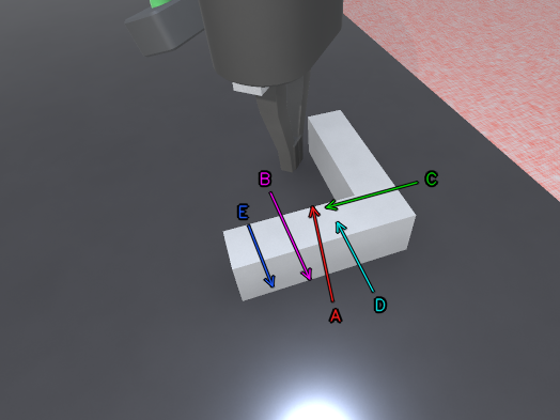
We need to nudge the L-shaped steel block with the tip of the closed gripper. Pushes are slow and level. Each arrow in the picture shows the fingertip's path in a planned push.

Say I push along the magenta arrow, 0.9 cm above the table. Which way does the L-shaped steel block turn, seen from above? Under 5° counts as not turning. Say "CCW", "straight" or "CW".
CCW

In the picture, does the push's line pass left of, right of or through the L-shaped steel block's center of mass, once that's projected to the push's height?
Left of it

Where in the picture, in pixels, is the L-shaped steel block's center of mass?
[333, 203]
